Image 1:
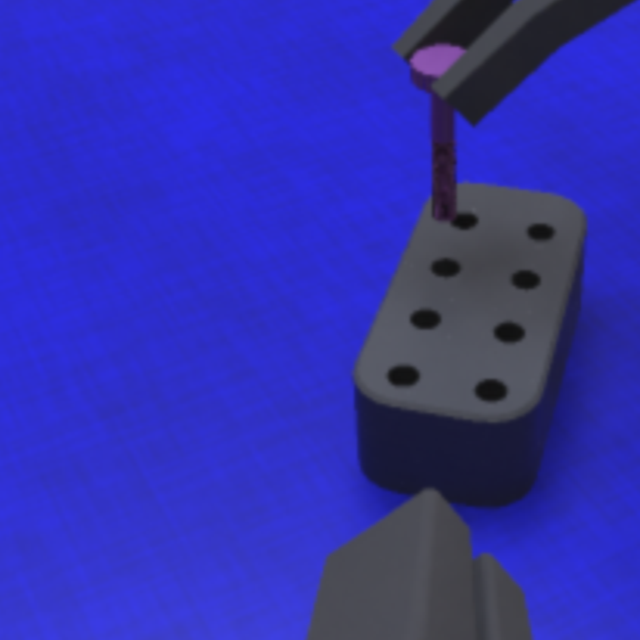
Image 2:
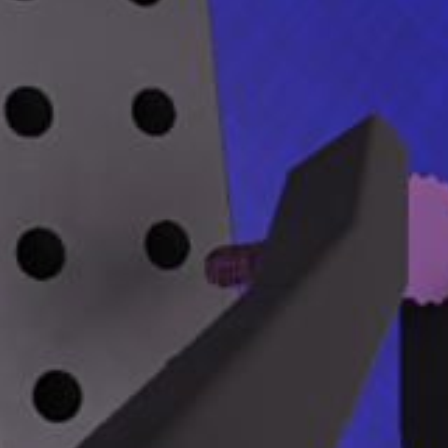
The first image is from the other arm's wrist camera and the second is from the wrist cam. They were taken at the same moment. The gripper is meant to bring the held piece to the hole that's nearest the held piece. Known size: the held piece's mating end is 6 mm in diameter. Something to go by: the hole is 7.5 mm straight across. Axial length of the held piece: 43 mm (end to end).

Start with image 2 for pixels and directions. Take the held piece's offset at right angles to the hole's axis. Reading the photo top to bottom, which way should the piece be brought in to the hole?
Toward the top
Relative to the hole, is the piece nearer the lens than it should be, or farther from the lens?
Farther
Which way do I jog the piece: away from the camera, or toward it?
toward
